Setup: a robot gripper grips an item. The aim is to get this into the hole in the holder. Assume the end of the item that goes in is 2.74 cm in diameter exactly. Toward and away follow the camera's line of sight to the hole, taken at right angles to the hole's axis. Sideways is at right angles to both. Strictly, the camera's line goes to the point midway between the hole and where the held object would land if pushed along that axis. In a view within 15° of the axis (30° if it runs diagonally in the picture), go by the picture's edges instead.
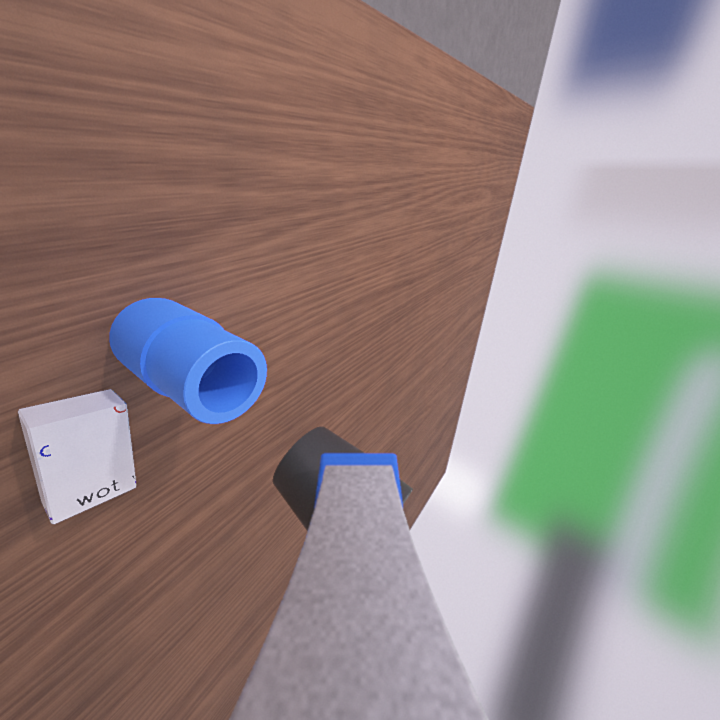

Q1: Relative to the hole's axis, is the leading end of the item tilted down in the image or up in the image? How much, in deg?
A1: Up, 7°
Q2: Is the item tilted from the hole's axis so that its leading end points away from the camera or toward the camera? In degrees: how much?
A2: Toward, 11°
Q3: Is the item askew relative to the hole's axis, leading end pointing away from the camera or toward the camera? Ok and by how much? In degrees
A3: Toward, 11°
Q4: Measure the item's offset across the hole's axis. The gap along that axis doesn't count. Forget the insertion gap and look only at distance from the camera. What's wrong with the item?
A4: Too close to the camera.
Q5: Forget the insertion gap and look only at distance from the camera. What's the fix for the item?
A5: Move it away from the camera.
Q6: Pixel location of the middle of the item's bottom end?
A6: (301, 456)
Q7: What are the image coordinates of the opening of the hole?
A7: (230, 383)
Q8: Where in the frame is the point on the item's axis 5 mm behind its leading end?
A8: (312, 466)
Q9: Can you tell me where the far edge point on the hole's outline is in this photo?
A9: (249, 396)
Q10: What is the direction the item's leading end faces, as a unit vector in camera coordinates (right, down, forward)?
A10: [-0.76, -0.52, 0.39]
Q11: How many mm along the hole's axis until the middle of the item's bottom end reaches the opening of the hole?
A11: 54 mm
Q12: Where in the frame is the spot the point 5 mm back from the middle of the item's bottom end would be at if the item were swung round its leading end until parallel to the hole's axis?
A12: (312, 463)
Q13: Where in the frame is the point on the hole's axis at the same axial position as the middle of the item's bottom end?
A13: (320, 440)
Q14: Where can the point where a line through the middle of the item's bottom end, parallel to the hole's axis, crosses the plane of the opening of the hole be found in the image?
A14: (211, 392)
